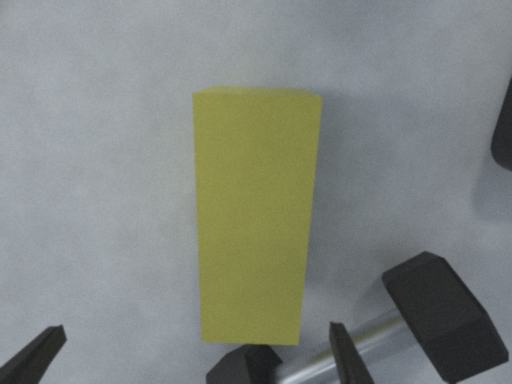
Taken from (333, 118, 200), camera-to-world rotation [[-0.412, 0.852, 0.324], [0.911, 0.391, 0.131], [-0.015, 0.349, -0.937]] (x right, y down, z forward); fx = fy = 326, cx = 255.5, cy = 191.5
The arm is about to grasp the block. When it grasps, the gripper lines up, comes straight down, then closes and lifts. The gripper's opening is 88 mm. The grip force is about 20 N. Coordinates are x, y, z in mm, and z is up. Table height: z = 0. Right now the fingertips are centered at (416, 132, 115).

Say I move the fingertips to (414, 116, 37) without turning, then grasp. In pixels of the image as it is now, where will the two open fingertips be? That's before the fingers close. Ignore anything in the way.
(116, 214) and (276, 211)

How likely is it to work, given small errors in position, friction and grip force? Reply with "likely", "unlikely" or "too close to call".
unlikely

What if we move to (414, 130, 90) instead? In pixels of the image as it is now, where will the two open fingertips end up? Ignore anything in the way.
(96, 282) and (315, 279)

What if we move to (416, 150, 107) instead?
(125, 333) and (368, 330)
